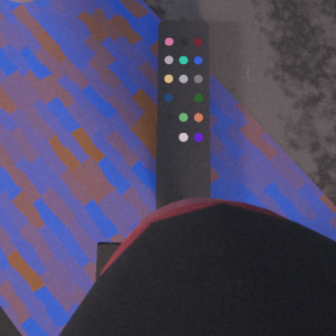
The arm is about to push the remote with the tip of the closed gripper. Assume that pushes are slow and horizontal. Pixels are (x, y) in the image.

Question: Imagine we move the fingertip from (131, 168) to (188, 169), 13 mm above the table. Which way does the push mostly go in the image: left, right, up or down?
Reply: right

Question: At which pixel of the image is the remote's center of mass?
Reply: (182, 114)

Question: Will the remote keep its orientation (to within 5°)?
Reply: No.
